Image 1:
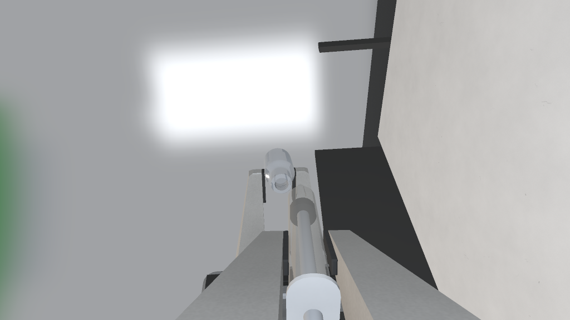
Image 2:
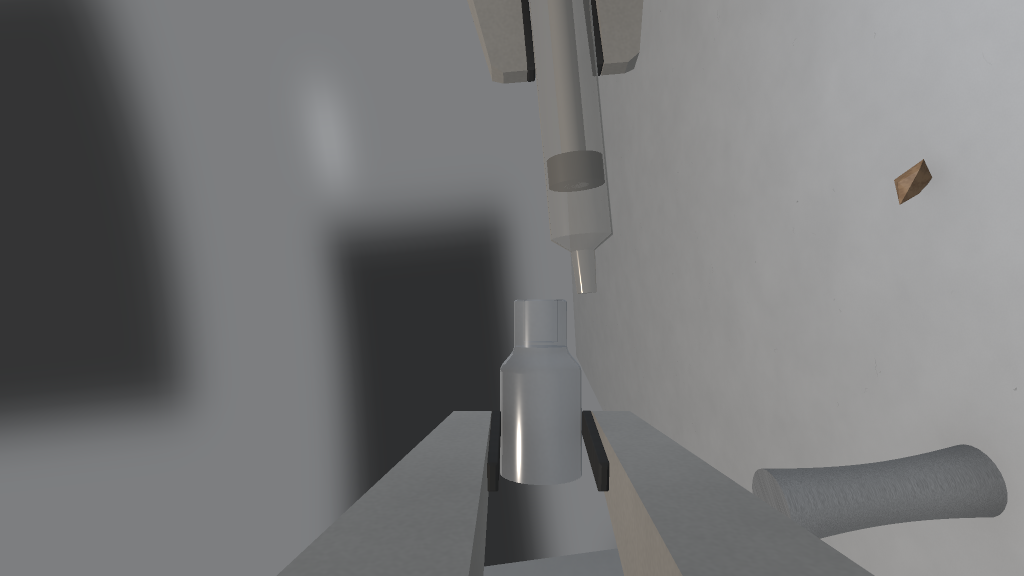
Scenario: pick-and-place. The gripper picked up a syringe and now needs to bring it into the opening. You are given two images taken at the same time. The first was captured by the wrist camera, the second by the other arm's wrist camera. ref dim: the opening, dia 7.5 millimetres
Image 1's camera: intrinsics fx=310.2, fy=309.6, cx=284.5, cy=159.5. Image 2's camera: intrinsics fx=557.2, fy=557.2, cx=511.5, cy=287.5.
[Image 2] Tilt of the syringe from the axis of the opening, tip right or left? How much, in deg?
5° right
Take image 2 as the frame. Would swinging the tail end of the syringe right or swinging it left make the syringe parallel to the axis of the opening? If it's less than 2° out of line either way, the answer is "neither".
Right
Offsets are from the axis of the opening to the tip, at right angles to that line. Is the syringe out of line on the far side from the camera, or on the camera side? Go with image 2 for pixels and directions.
On the camera side, 1.2 mm.
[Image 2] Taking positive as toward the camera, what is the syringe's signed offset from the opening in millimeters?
+1.2 mm
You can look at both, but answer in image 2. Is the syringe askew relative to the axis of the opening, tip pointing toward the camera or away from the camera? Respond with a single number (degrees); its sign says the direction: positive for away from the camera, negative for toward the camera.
1
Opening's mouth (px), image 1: x=281, y=184
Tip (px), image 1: x=300, y=187
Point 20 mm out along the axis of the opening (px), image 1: x=284, y=200
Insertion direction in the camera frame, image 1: [-0.08, -0.33, 0.94]
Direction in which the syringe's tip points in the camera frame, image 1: [0.01, -0.34, 0.94]
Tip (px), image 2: x=586, y=293
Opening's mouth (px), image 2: x=540, y=300
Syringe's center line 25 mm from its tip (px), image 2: x=576, y=180
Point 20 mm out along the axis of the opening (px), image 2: x=540, y=211
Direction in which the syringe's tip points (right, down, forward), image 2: [0.09, 1.00, -0.05]
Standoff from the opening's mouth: 1.5 mm
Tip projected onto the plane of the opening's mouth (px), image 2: x=586, y=299
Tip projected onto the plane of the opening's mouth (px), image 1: x=300, y=186
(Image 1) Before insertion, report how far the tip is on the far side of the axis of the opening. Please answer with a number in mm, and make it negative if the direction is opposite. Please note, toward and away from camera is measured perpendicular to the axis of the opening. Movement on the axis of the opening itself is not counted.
4.1
